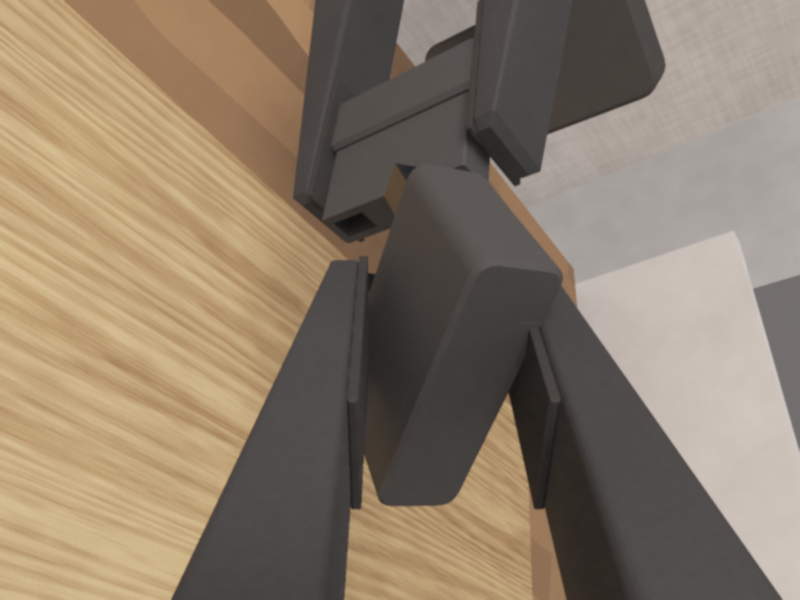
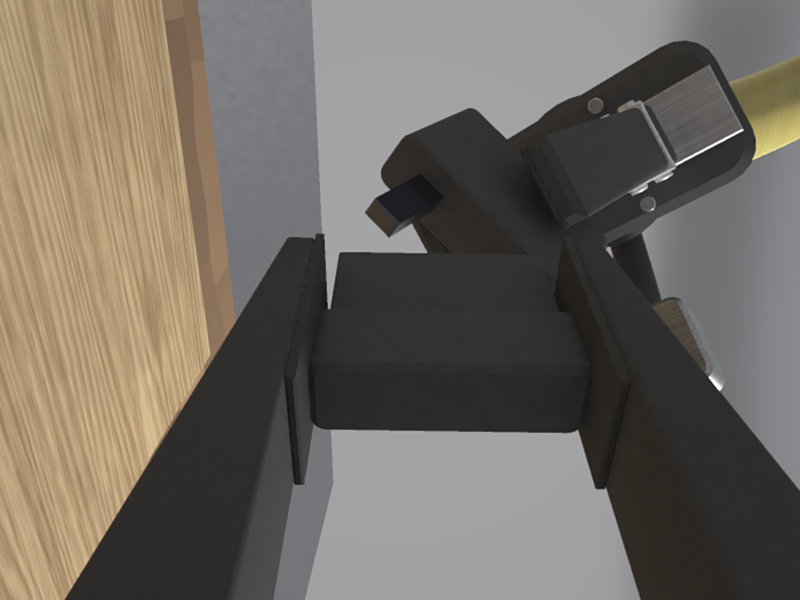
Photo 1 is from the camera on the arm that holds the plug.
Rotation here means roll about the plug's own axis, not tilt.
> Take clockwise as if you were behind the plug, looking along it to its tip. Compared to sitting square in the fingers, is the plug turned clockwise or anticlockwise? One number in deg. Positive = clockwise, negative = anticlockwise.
+17.5
